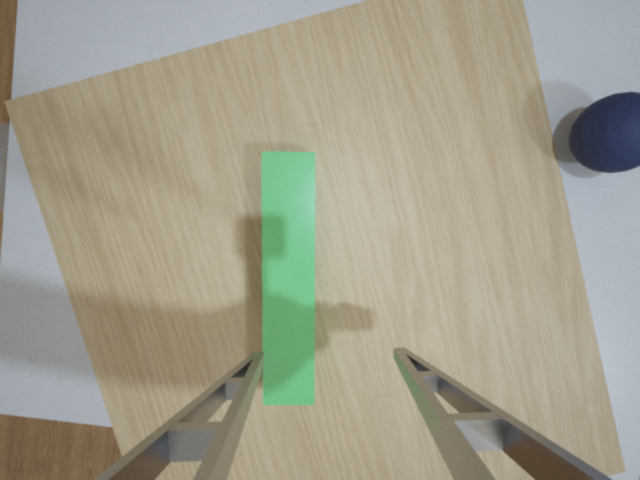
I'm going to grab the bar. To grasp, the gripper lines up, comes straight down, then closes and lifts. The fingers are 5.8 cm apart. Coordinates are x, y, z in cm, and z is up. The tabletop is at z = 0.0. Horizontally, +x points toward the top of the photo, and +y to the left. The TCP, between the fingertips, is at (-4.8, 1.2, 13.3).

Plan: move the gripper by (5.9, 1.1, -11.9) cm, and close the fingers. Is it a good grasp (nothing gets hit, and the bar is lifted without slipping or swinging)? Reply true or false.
false
